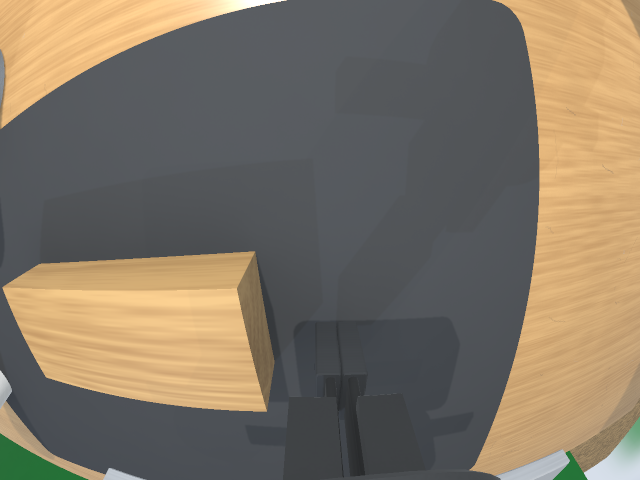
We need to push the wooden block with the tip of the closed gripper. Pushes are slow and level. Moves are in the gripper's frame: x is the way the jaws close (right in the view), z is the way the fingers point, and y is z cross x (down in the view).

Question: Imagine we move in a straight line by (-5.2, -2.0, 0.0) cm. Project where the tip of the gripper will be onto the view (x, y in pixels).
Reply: (214, 305)

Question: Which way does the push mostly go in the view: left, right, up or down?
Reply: left

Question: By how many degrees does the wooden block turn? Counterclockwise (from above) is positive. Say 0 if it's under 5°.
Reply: 6

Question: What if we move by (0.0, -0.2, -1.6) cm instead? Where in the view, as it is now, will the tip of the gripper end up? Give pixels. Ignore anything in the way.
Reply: (337, 366)
